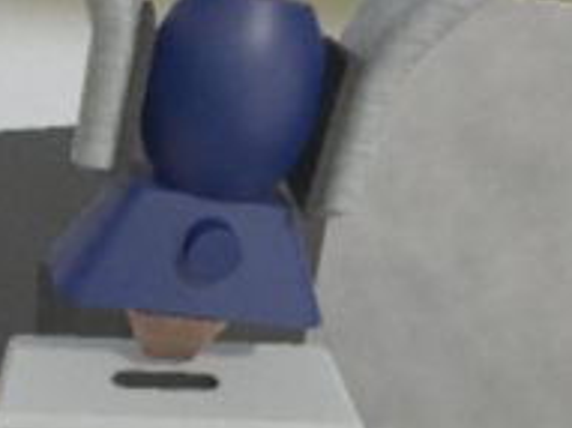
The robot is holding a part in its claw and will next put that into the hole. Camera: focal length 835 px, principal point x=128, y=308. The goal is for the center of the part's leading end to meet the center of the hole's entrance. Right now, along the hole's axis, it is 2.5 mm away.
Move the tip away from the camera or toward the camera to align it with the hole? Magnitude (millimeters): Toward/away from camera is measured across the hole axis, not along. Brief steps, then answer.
Tip at x=167, y=355, hole at x=165, y=380
Gap along the axis ≈ 2.5 mm
Pushed straight in, it lands at x=166, y=369
Its miss has a component of 10.6 px away from the camera
Scale that way ≈ 3.18 px/mm
Offset = 10.6 / 3.18 = 3.3 mm
Answer: 3.3 mm toward
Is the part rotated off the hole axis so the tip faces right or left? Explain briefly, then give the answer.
Tip at x=167, y=355
50 mm back along its center line: x=246, y=24
If it were straight, that would be at x=190, y=16
The difference has a component of 56.0 px right
At about 7.75 px/mm, that's 56.0 / 7.75 = 7.2 mm
Its rear end leans asin(7.2 / 50) = 8° that way, so its tip points left
Answer: left
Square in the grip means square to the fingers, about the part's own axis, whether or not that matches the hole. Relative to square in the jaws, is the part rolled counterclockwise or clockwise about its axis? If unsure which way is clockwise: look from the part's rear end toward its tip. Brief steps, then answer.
Across its tip, its midline runs from x=141, y=353 to x=193, y=358
Square in the fingers, that would run from x=141, y=351 to x=193, y=360
So it's rolled about 7° counterclockwise
Answer: counterclockwise
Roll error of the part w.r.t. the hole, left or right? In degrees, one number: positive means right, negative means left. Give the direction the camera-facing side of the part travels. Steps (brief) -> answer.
Across its tip, its midline runs from x=141, y=353 to x=193, y=358
Matched to the hole, that would run from x=141, y=351 to x=193, y=360
So it's rolled about 7° right
Answer: 7
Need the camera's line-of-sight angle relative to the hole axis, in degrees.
60
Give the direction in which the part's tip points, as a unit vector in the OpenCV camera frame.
[-0.18, 0.88, 0.44]
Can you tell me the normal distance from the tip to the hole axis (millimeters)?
3.3
